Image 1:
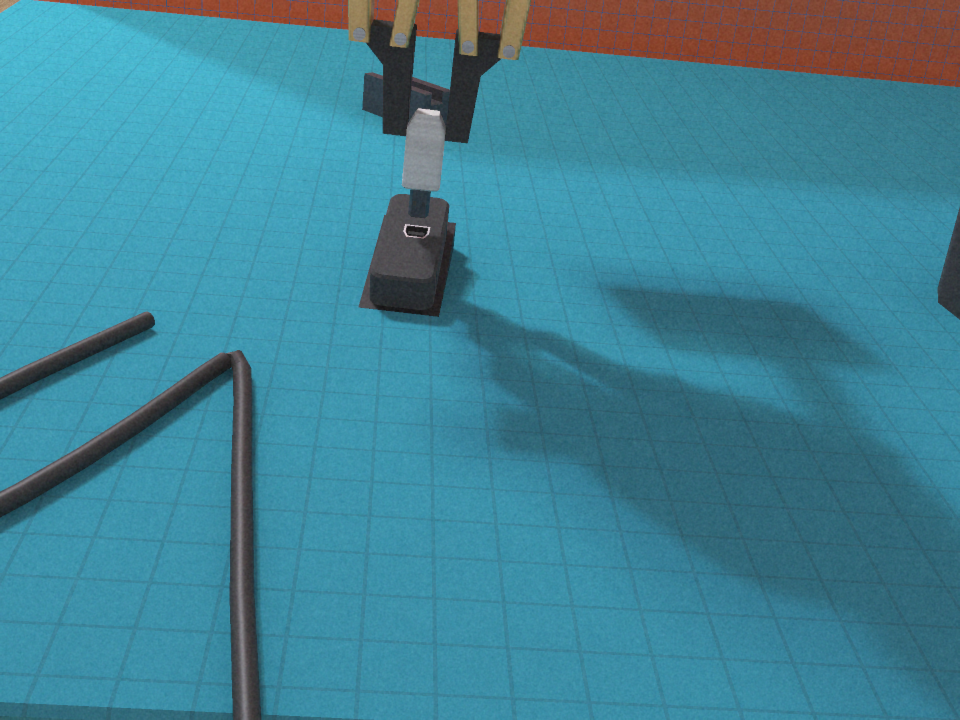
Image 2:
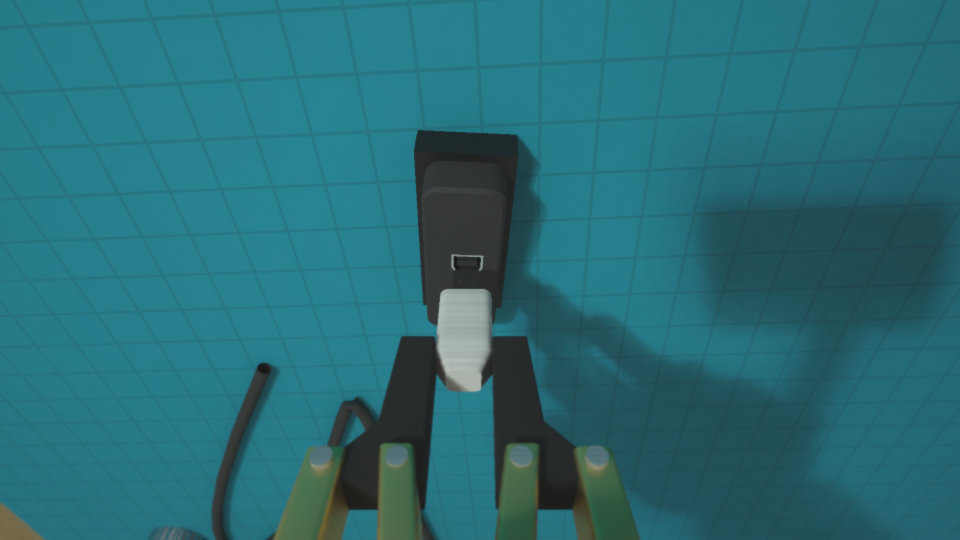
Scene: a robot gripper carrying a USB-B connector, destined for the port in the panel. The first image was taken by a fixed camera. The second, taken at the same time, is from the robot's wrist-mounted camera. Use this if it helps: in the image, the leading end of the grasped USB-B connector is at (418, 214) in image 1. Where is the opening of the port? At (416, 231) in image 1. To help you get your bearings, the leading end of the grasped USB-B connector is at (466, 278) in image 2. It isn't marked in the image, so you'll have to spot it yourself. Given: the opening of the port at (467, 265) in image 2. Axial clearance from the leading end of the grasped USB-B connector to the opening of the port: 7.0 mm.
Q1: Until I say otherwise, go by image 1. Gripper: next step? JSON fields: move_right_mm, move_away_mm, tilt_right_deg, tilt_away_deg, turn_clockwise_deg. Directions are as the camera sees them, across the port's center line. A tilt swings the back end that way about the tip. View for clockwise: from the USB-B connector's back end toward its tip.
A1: {"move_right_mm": -0.3, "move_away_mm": -1.3, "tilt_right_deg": -1, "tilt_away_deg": -10, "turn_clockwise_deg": 2}
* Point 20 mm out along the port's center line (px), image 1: (419, 186)
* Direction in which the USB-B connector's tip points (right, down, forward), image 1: [-0.11, 0.89, 0.43]
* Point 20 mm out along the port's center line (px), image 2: (464, 314)
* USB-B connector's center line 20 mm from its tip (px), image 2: (465, 323)
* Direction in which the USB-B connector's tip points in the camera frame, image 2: [0.00, -0.61, 0.79]
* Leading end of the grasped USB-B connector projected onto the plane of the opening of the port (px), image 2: (467, 262)
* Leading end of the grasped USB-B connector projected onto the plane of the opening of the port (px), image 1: (417, 230)
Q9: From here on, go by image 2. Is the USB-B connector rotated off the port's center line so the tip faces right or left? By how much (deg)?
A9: 1 deg left
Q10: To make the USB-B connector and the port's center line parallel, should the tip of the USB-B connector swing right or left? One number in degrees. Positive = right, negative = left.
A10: 1
